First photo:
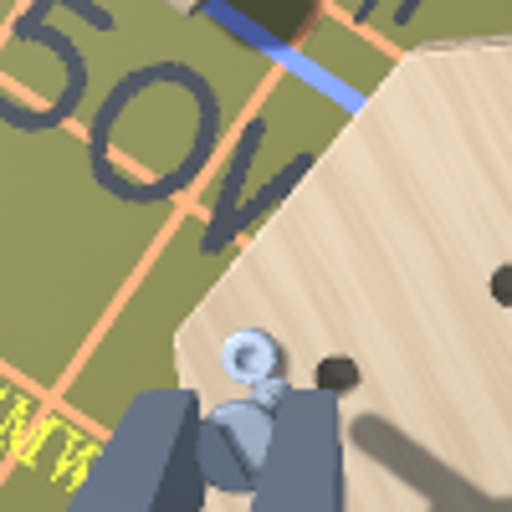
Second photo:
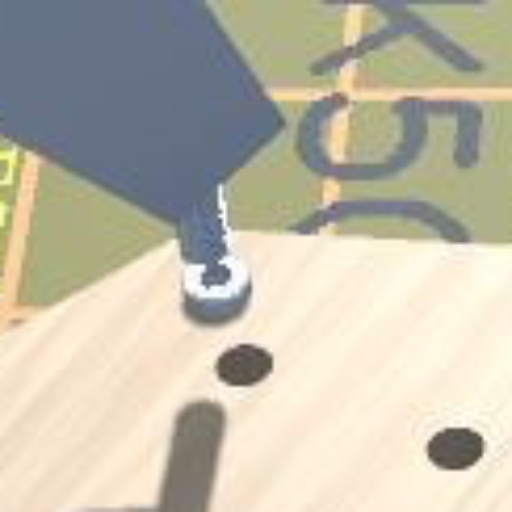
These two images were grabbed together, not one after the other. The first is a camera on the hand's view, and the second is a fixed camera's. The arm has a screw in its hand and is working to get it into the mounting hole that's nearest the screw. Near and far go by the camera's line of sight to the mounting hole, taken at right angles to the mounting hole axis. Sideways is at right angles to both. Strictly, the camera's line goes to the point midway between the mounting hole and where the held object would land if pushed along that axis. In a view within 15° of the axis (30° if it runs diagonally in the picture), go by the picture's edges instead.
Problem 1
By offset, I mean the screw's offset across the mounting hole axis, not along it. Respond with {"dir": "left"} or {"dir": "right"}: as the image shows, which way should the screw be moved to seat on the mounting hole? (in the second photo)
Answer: {"dir": "right"}
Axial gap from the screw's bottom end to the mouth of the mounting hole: 8.8 mm
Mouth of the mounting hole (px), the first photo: (337, 377)
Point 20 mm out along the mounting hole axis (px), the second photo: (212, 186)
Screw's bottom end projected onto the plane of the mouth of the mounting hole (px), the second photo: (219, 328)
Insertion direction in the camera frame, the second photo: [-0.03, 0.69, 0.73]
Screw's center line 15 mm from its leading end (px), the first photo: (244, 441)
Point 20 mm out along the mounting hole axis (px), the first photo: (306, 433)
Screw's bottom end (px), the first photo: (274, 396)
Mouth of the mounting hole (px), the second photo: (244, 365)
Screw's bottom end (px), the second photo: (205, 250)

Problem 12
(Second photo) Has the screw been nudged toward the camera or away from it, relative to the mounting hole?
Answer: Away from it

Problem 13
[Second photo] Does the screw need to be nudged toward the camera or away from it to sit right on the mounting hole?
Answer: Toward it
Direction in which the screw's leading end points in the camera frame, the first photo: [-0.02, -0.07, 1.00]
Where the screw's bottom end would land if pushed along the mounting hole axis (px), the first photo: (289, 373)

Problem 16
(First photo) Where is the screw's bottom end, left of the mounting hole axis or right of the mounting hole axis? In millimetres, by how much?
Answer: Left, 4.1 mm

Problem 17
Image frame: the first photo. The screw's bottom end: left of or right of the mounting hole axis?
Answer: Left

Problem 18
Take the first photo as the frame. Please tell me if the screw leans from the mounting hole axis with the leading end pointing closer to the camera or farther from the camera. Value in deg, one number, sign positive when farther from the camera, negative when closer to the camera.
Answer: 0
